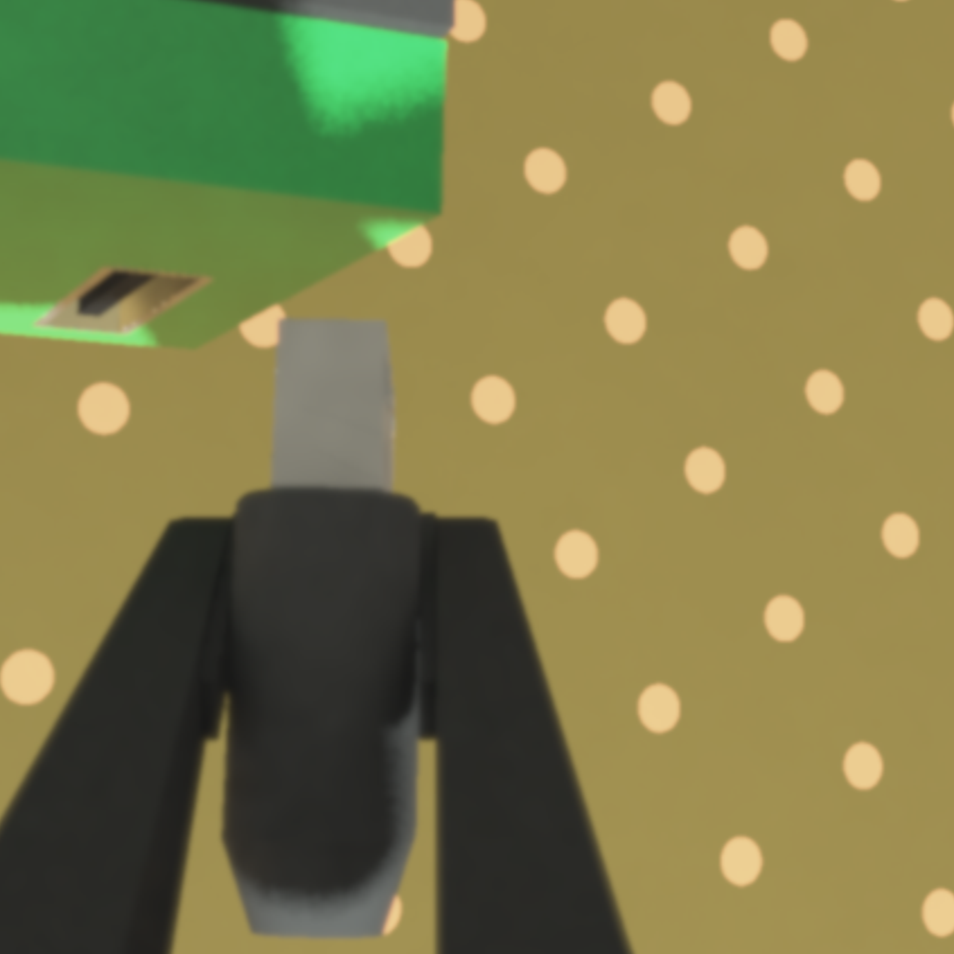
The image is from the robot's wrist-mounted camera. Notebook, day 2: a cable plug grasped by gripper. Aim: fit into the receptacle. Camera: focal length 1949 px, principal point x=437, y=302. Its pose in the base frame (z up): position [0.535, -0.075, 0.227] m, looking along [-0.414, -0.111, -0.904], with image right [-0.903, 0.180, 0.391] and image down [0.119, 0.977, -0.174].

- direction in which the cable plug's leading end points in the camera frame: [0.02, -0.97, 0.24]
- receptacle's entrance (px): x=116, y=303
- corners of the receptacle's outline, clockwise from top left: x=42, y=325, x=113, y=269, x=201, y=278, x=118, y=332
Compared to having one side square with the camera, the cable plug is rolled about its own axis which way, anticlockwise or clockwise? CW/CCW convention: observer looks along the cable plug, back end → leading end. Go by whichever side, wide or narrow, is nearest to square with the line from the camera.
anticlockwise
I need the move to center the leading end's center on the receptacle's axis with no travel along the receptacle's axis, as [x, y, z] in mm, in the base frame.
[8.5, -1.9, -36.4]
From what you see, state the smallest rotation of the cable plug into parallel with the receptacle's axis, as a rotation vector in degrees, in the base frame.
[-2, 0, 1]
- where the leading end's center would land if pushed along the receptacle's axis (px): x=346, y=230
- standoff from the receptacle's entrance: 10.1 mm
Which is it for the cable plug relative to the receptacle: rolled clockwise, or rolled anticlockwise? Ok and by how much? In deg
23 degrees anticlockwise
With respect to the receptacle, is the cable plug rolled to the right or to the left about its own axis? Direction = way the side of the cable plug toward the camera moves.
left
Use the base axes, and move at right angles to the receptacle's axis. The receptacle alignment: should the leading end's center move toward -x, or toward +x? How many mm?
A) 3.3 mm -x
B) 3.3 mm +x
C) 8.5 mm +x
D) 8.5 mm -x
C
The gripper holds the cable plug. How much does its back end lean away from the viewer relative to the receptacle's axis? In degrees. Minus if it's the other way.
-2
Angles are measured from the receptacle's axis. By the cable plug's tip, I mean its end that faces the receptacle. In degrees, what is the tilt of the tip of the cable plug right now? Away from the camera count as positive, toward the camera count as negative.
+2°
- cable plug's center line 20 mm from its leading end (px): x=333, y=633
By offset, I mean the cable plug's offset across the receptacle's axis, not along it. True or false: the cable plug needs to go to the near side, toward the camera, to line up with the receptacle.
False
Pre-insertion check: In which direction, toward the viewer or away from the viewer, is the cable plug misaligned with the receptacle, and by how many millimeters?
Toward the viewer, 32.5 mm
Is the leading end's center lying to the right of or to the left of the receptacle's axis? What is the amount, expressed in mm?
18.6 mm right
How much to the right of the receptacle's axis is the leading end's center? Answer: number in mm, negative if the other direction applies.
18.6
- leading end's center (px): x=342, y=362
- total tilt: 2 degrees
